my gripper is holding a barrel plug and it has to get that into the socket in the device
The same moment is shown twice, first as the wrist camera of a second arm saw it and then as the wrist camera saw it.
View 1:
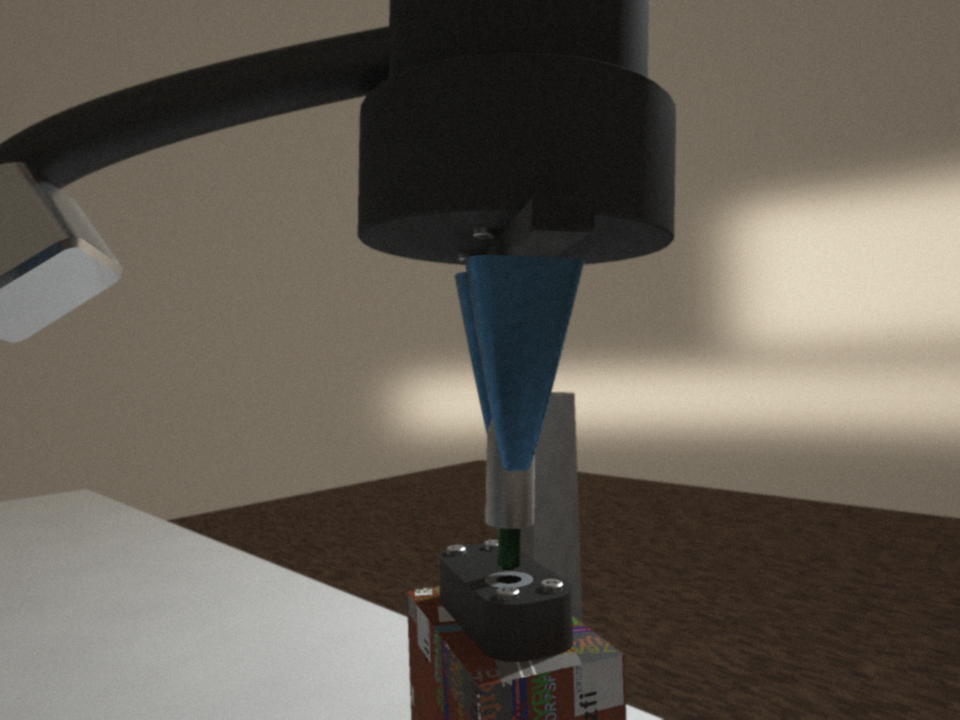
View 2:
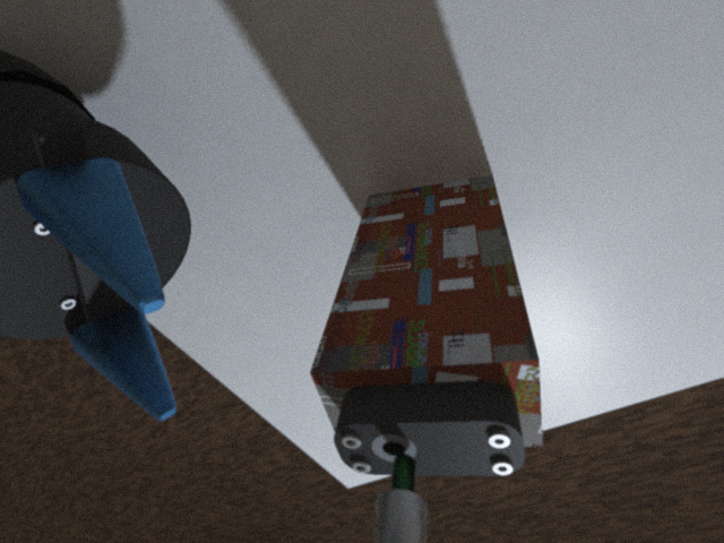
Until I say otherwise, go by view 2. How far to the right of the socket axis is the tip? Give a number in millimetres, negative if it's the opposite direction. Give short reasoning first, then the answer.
Tip at (405,457), socket at (394,448)
Gap along the axis ≈ 1.8 mm
Pushed straight in, it lands at (405,451)
Its miss has a component of 11.7 px right
Scale that way ≈ 3.94 px/mm
Offset = 11.7 / 3.94 = 3.0 mm
Answer: 3.0
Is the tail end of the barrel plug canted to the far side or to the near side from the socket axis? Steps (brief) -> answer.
If it were straight, the barrel plug would be seen about 57° from end-on
It's seen about 60° from end-on
Its tail end leans 60 - 57 = 3° to the far side, so its tip points to the near side
Answer: far side
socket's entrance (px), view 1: (508,579)
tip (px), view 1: (508,567)
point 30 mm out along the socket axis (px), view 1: (504,453)
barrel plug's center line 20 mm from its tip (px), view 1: (510,485)
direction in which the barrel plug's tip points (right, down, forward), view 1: [-0.02, 1.00, 0.00]
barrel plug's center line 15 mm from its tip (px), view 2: (400,520)
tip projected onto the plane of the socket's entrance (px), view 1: (509,575)
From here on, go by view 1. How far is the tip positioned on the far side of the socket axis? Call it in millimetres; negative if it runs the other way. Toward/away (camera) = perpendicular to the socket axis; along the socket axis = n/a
3.0
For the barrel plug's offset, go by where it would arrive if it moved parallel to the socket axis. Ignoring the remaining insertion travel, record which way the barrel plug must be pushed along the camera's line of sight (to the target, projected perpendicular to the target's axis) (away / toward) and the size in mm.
Toward, 3.0 mm
